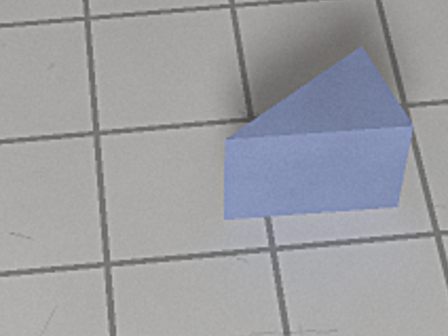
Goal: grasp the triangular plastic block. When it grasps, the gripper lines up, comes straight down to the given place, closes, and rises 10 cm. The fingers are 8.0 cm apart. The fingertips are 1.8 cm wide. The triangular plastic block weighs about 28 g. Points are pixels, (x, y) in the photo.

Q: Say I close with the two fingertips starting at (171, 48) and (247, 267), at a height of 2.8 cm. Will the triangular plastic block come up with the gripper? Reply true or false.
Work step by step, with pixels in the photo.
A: Way in: clear.
The fingers overlap it by 1.1 cm from their tips.
Width at the pads: 0.2 cm
Once gripped, the pads press on it about 20° from head-on.
Weight: about 28 g
Center of mass: (328, 145), 3.0 cm horizontally from the middle of where it's gripped
The pads can hold that.
Answer: true
